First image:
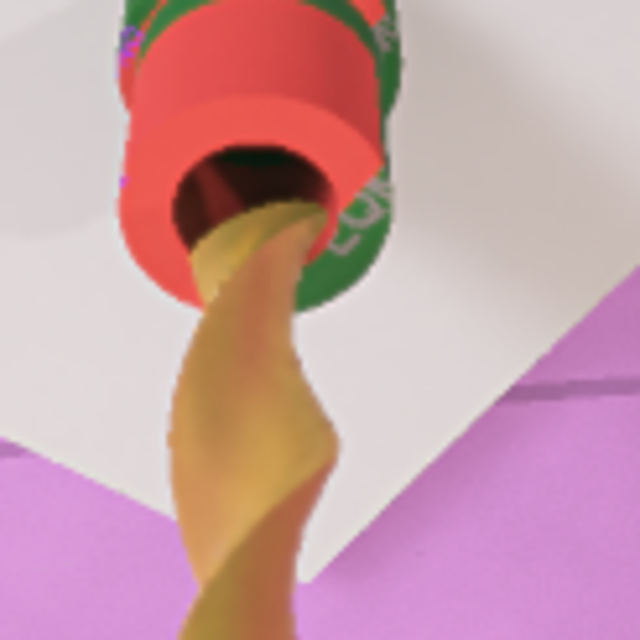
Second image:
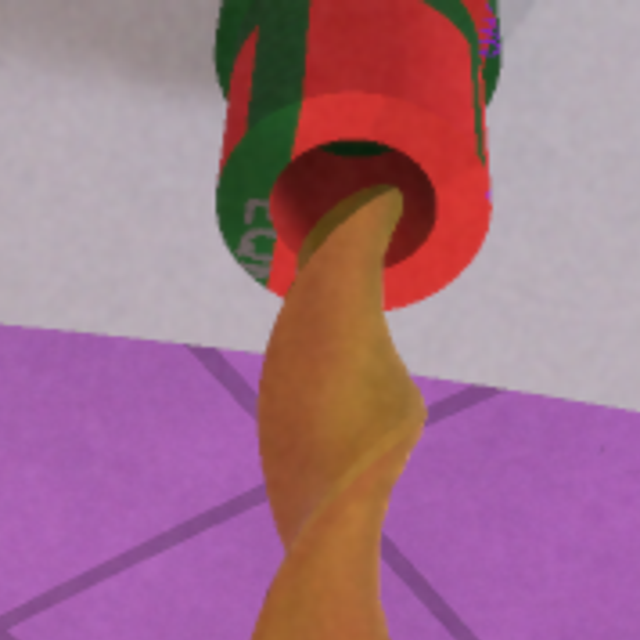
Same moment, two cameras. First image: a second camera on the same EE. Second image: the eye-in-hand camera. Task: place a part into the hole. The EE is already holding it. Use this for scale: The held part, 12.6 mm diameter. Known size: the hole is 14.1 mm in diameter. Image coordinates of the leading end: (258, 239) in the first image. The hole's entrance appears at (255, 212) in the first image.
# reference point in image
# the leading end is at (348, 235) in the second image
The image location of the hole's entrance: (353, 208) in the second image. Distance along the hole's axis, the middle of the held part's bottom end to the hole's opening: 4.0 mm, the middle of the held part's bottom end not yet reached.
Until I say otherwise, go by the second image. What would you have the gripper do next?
It's lined up and straight, so slide it straight in.
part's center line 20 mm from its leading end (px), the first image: (255, 386)
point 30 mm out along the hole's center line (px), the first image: (249, 435)
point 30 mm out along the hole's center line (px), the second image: (347, 443)
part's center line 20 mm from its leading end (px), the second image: (343, 390)
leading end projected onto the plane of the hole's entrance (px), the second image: (349, 208)
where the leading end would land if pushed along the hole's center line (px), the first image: (259, 213)
